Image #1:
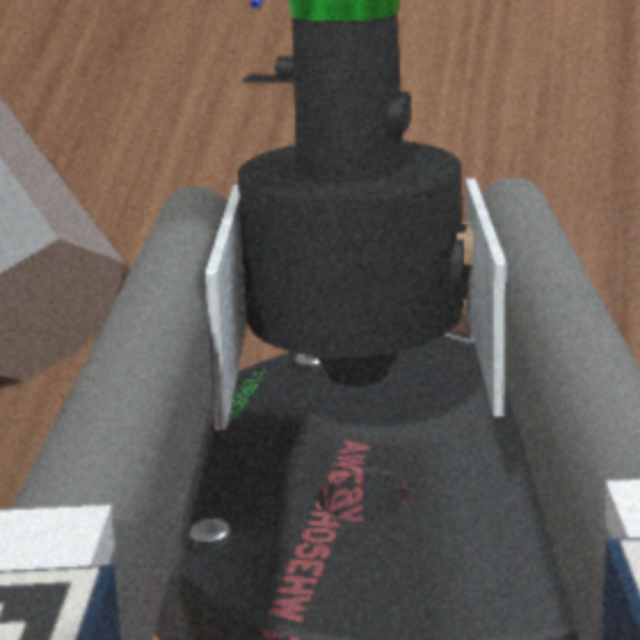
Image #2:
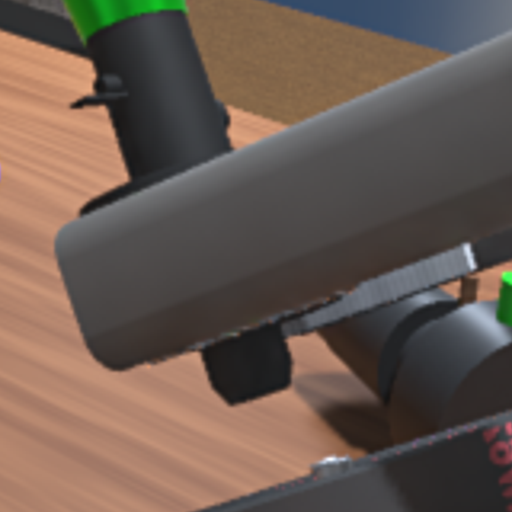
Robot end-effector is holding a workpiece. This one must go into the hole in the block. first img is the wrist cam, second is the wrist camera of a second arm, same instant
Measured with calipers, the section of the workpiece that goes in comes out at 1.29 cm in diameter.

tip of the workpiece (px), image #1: [357, 372]
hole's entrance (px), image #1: [363, 493]
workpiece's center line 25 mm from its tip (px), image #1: [352, 221]
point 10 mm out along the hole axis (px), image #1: [362, 433]
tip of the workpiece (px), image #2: [260, 397]
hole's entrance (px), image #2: [356, 463]
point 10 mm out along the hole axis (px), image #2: [335, 399]
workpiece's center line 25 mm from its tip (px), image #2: [206, 237]
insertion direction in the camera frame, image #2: [0.30, 0.95, 0.09]
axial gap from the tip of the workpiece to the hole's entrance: 14 mm
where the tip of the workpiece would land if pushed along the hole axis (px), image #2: [289, 484]
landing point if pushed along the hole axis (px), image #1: [359, 452]
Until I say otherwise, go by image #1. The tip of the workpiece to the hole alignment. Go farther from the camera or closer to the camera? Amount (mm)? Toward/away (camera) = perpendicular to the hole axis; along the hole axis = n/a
12 mm closer
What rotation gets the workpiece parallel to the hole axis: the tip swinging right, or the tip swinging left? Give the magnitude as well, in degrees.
1 degree left
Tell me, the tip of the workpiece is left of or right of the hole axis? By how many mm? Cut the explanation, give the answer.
0 mm
